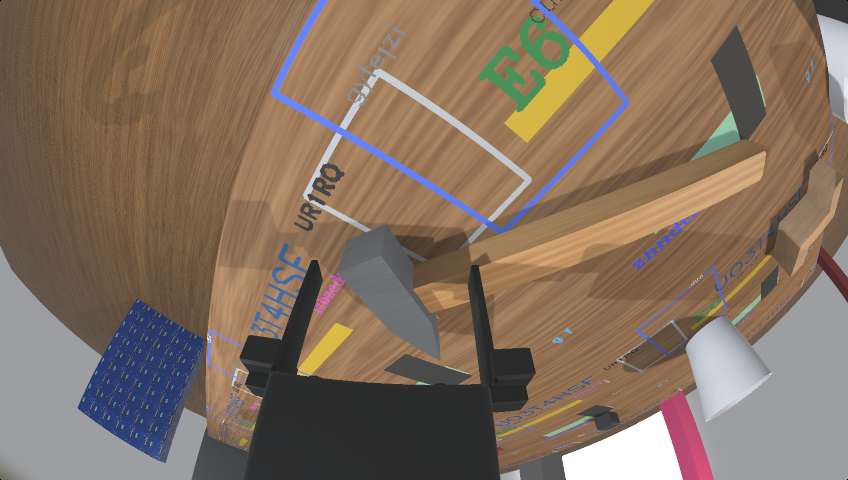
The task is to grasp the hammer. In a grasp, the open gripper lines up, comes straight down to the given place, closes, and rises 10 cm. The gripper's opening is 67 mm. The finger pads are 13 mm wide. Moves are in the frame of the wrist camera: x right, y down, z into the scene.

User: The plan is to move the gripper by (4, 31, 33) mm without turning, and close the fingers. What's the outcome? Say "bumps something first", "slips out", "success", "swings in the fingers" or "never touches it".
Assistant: success

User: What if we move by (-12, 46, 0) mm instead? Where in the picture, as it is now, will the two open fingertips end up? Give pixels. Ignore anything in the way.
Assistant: (303, 362) and (441, 370)
